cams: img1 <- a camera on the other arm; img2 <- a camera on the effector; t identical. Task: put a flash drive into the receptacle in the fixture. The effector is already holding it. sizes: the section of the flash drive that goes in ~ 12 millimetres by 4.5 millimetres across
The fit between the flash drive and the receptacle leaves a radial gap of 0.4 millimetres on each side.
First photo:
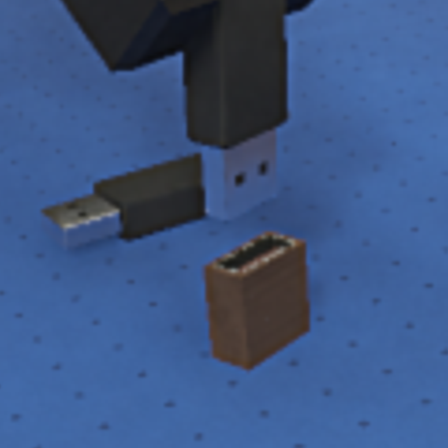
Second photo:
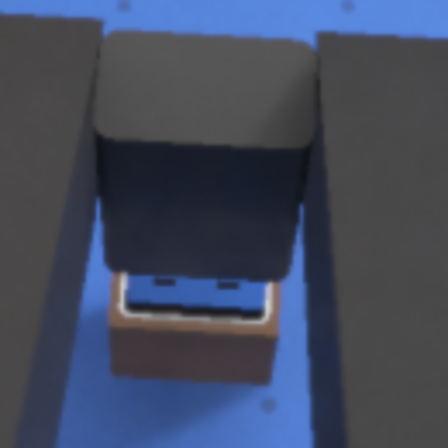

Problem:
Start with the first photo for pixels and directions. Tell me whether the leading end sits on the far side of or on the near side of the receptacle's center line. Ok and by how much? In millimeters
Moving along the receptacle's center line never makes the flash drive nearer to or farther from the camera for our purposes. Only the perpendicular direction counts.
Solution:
Far side, 1.2 mm

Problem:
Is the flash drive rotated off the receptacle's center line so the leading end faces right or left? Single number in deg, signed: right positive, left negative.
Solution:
0

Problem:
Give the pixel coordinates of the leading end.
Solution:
(242, 206)

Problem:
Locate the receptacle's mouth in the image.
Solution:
(255, 253)

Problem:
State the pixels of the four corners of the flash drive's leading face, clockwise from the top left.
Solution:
(205, 216), (257, 190), (279, 196), (227, 222)

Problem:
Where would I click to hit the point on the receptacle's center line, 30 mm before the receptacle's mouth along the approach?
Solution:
(245, 64)

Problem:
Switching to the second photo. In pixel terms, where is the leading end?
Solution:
(196, 280)

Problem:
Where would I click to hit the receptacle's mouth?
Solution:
(195, 288)

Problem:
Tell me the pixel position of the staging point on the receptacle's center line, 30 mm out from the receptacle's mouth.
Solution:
(202, 161)

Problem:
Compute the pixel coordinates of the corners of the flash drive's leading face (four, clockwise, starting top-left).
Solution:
(129, 252), (266, 260), (264, 309), (125, 301)

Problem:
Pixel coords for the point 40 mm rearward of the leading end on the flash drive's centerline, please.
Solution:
(206, 89)

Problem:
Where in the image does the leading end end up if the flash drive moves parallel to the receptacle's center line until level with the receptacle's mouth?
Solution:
(195, 308)

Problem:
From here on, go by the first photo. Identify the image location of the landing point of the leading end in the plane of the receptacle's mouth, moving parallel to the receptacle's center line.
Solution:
(245, 251)
